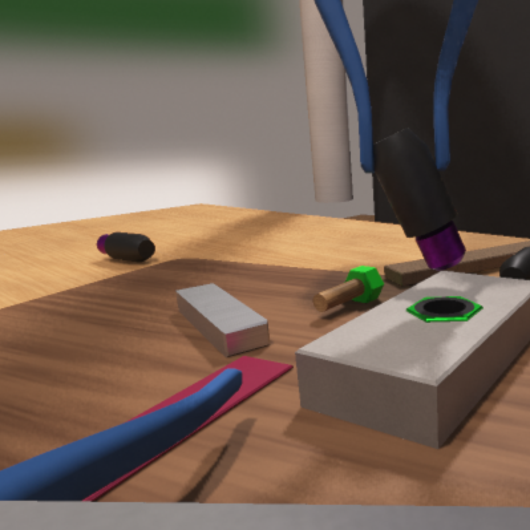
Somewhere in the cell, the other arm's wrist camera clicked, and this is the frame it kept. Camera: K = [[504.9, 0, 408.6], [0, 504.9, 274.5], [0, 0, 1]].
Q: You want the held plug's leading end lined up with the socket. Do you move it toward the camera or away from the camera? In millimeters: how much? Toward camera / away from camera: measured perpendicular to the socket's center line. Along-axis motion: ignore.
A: Toward, 5.2 mm
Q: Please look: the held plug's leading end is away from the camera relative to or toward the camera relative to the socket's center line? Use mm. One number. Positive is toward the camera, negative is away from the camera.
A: -5.2
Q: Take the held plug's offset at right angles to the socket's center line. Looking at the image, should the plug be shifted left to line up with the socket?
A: Yes
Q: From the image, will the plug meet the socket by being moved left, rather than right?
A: Yes
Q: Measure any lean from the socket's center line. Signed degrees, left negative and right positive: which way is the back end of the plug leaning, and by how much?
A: -22.9°
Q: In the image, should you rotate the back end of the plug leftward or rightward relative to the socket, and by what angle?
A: Rightward, 22.9°
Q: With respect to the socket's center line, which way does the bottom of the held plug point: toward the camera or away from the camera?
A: Away
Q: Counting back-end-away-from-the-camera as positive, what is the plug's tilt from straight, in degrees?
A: -3.3 degrees
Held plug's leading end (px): (449, 263)
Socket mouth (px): (444, 306)
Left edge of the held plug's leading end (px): (436, 269)
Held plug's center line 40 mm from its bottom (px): (395, 147)
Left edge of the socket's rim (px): (422, 306)
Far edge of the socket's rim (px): (444, 299)
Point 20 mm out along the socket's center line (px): (443, 245)
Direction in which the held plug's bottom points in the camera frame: [0.42, 0.86, 0.27]
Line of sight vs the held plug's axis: 73.6°
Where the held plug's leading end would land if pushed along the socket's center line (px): (449, 301)
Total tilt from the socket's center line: 23.1°
